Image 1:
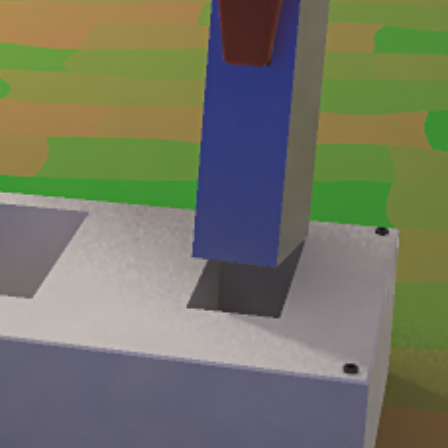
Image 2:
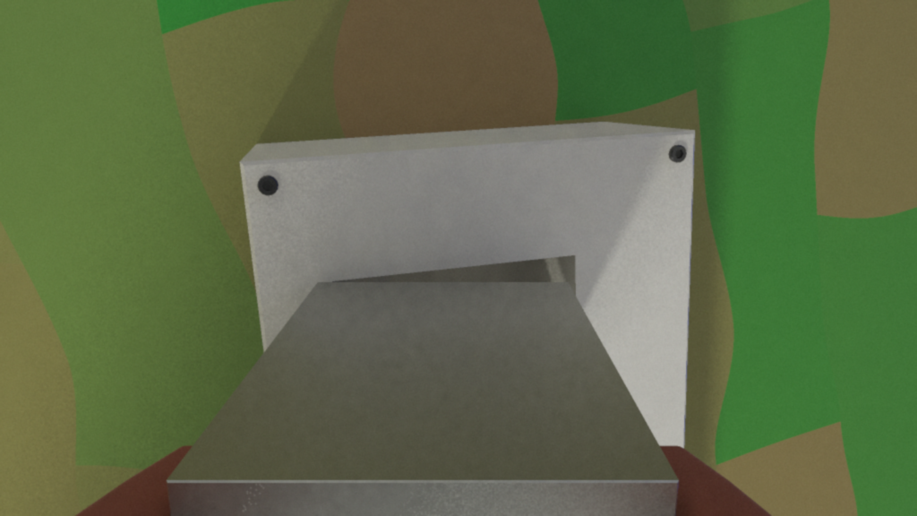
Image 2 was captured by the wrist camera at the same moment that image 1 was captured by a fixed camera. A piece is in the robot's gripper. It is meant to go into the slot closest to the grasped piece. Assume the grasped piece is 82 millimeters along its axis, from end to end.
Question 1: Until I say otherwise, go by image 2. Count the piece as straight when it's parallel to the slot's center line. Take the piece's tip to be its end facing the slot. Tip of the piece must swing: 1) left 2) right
1
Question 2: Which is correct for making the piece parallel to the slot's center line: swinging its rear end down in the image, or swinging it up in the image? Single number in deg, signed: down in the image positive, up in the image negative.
0
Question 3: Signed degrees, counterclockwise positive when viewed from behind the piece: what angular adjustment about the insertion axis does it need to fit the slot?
+3
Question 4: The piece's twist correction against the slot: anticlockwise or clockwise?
The twist correction is anticlockwise.
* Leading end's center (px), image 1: (252, 246)
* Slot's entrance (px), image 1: (248, 272)
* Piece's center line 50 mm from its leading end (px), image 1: (265, 92)
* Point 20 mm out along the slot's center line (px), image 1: (250, 215)
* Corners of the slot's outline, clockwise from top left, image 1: (220, 231), (305, 239), (279, 318), (185, 307)
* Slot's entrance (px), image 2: (461, 323)
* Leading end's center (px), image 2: (443, 334)
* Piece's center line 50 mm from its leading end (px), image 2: (434, 441)
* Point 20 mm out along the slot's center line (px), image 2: (481, 352)
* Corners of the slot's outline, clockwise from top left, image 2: (332, 281), (575, 255), (576, 360), (343, 393)
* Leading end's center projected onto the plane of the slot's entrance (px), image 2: (437, 325)
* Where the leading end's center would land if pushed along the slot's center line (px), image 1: (251, 264)
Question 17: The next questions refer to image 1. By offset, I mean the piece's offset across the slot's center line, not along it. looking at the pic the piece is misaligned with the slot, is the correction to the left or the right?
to the left
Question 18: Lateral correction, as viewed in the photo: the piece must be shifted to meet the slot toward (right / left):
Left
